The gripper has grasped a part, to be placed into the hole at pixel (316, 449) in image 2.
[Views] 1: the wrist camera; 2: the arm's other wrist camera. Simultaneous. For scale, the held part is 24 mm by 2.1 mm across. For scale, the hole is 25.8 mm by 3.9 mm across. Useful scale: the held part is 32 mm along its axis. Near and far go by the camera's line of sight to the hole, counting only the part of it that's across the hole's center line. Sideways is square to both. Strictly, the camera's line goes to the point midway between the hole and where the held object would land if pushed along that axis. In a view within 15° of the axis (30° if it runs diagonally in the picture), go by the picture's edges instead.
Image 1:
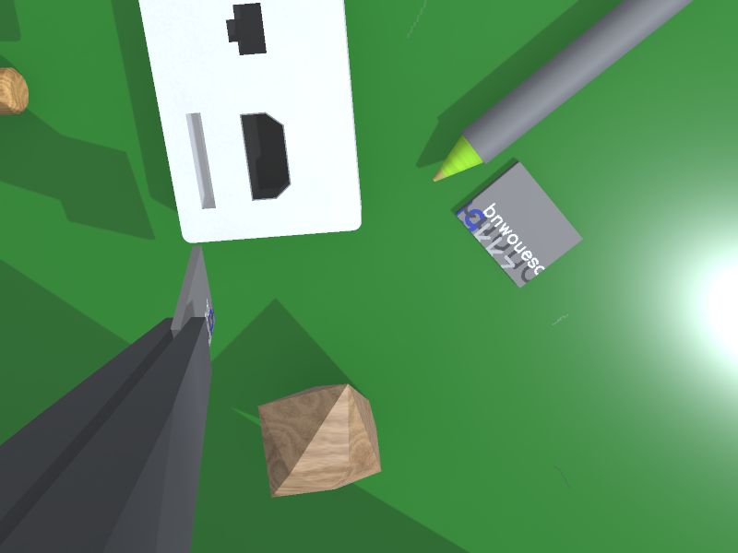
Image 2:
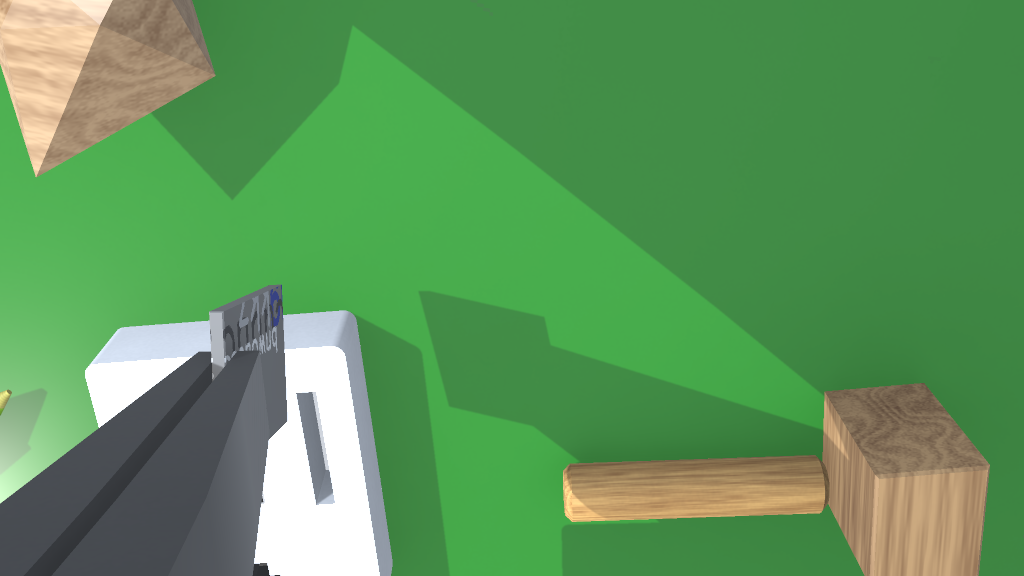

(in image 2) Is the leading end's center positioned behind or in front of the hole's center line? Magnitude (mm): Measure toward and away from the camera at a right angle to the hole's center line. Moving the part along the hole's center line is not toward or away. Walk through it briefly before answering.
Image 2: leading end at [279, 353], hole at [316, 449]
Image 1: leading end at [204, 283], hole at [201, 162]
Let g be the gap along the axis, d the offset away from image 2's camera, and s the offset to the right in image 2
s ≈ -12.4 mm
In image 2 it looks -14.1 mm out along the axis: 0.54 g + 0.84 d + 0.05 s = -14.1
In image 1 it looks 20.6 mm out along the axis: 0.3 g - 0.83 d + 0.47 s = 20.6
Solving: g = 15.7 mm, d = -26.2 mm
Final answer: in front, 26.2 mm

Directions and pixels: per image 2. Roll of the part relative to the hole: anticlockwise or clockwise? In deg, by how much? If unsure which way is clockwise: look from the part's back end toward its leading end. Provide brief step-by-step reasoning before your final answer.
Across its leading end, its midline runs from [276, 284] to [282, 420]
Matched to the hole, that would run from [272, 284] to [285, 420]
So it's rolled about 3° clockwise
Final answer: clockwise, 3°

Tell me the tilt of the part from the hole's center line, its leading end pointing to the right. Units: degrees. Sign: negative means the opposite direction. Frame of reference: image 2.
8

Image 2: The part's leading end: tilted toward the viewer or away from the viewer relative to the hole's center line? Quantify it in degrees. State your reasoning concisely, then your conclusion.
Leading end at [279, 353]
10 mm back along its center line: [263, 364]
If it were straight, that would be at [267, 380]
The difference has a component of 12.4 px toward the viewer
At about 5.34 px/mm, that's 12.4 / 5.34 = 2.3 mm
Its back end leans asin(2.3 / 10) = 13° that way, so its leading end points away from the viewer
Final answer: away, 13°
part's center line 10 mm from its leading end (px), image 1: [199, 307]
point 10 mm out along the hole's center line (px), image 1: [192, 169]
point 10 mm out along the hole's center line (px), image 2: [307, 477]
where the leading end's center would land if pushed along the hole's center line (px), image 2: [295, 316]
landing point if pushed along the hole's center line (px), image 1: [216, 263]

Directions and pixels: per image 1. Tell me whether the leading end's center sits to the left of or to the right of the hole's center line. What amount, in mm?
right, 1.8 mm
